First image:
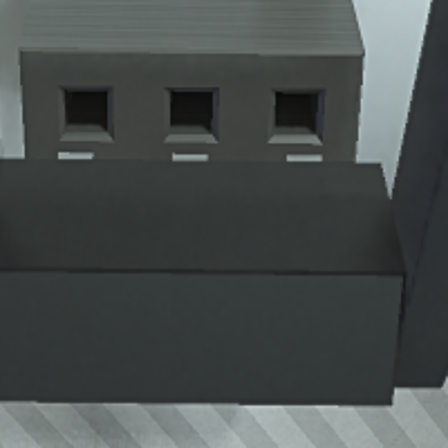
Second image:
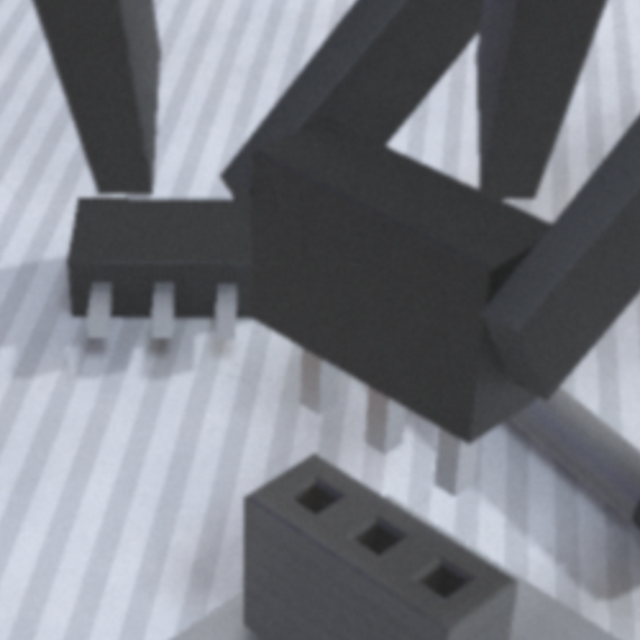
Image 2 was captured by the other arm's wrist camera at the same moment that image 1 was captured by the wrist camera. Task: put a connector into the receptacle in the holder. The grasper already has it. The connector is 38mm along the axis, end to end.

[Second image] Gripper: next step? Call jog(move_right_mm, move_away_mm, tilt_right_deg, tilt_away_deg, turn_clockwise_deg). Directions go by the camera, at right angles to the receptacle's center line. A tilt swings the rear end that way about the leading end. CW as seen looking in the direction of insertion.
jog(0.1, -0.1, 0, 0, 0)
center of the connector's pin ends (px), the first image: (189, 170)
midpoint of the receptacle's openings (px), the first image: (190, 115)
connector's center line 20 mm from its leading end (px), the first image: (188, 251)
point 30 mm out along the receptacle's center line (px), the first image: (189, 224)
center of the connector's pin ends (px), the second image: (383, 443)
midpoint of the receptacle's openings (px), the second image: (377, 535)
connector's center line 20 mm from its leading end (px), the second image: (393, 316)
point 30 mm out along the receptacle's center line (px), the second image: (390, 358)
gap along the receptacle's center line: 16.3 mm
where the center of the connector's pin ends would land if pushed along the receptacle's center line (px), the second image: (377, 535)
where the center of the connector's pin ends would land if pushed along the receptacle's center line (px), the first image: (190, 115)
